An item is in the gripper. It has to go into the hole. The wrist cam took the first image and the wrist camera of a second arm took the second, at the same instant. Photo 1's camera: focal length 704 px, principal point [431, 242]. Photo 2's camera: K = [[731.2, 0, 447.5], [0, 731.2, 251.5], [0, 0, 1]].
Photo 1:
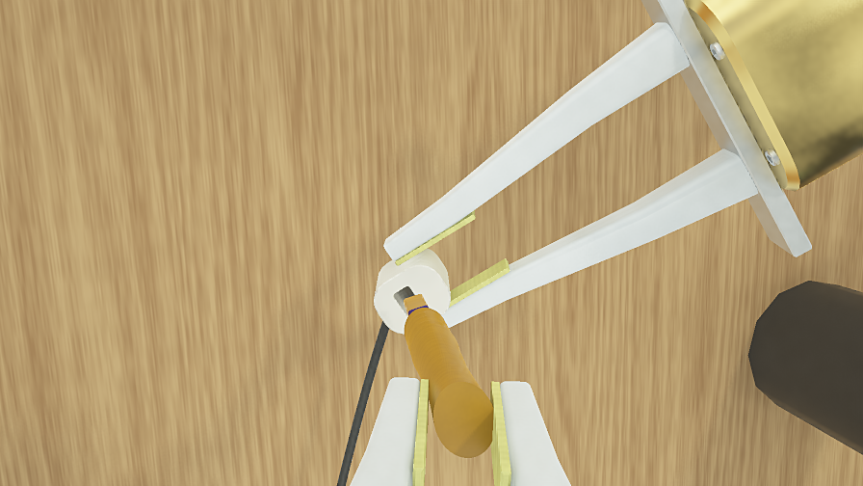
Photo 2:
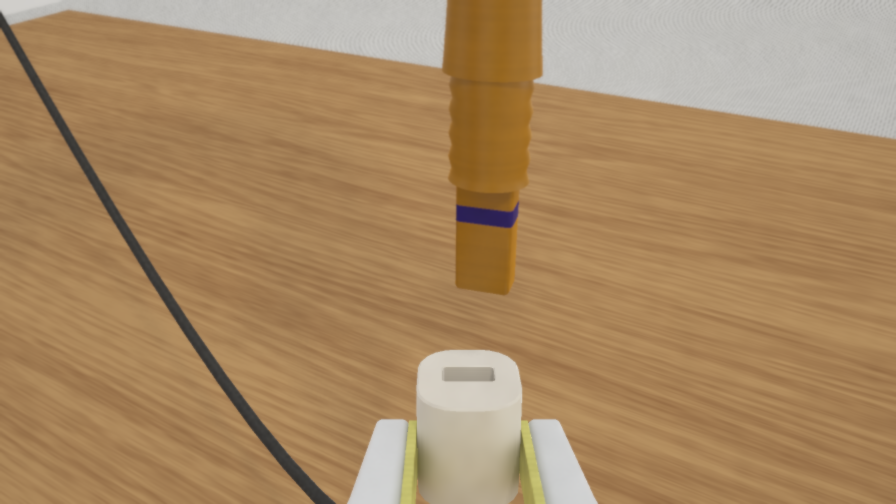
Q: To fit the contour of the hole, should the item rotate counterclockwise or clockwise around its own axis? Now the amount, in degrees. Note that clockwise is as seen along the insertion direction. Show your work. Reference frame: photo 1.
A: Across its leading end, its midline runs from [407, 314] to [425, 308]
Matched to the hole, that would run from [408, 316] to [424, 305]
So it's rolled about 17° clockwise
=> Counterclockwise, 17 degrees

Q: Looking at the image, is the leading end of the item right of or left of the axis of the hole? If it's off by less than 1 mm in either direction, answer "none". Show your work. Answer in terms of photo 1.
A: Leading end at [416, 311], hole at [408, 302]
Gap along the axis ≈ 19.4 mm
Pushed straight in, it lands at [417, 288]
Its miss has a component of 8.0 px right
Scale that way ≈ 3.27 px/mm
Offset = 8.0 / 3.27 = 2.4 mm
=> Right

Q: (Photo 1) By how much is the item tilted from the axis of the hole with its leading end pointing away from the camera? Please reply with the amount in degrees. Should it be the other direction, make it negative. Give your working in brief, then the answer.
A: Leading end at [416, 311]
50 mm back along its center line: [445, 376]
If it were straight, that would be at [415, 397]
The difference has a component of 20.1 px towards the camera
At about 4.35 px/mm, that's 20.1 / 4.35 = 4.6 mm
Its rear end leans asin(4.6 / 50) = 5° that way, so its leading end points away from the camera
=> +5

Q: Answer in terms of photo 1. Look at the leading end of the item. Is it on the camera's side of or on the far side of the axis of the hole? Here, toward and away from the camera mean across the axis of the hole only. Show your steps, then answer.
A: Photo 1: leading end at [416, 311], hole at [408, 302]
Photo 2: leading end at [484, 284], hole at [468, 373]
Let g be the gap along the axis, d the offset away from photo 1's camera, and s the offset to the right in photo 1
s ≈ 2.4 mm
In photo 1 it looks 2.3 mm out along the axis: 0.35 g + 0.94 d - 0.02 s = 2.3
In photo 2 it looks 14.9 mm out along the axis: 0.88 g + 0.26 d - 0.39 s = 14.9
Solving: g = 19.4 mm, d = -4.7 mm
=> Camera's side

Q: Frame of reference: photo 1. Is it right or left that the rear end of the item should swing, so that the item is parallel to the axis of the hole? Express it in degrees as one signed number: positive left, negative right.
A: +7

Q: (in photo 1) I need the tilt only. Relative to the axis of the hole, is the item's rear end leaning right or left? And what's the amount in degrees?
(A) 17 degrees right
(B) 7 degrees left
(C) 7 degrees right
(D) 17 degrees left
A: C

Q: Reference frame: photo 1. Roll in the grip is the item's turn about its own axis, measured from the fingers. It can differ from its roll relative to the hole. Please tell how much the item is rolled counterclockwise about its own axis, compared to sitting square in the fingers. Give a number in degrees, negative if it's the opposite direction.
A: +18
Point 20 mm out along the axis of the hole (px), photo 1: [407, 327]
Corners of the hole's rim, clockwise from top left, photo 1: [392, 295], [408, 285], [425, 309], [409, 319]
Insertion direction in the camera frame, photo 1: [-0.01, -0.27, 0.96]
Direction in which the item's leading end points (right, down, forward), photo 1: [-0.14, -0.18, 0.97]
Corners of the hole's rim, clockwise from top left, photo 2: [442, 365], [493, 365], [495, 381], [442, 381]
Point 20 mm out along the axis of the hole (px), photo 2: [469, 271]
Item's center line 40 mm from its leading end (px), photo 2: [492, 43]
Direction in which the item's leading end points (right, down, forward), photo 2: [0.00, 0.89, 0.46]
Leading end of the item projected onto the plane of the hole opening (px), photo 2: [483, 386]

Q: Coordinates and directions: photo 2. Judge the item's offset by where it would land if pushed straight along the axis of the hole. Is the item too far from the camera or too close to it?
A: Too close to the camera, by 4.6 mm.

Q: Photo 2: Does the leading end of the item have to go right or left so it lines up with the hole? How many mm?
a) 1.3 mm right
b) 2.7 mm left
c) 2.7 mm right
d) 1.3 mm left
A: b

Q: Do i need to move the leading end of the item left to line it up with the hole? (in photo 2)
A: Yes
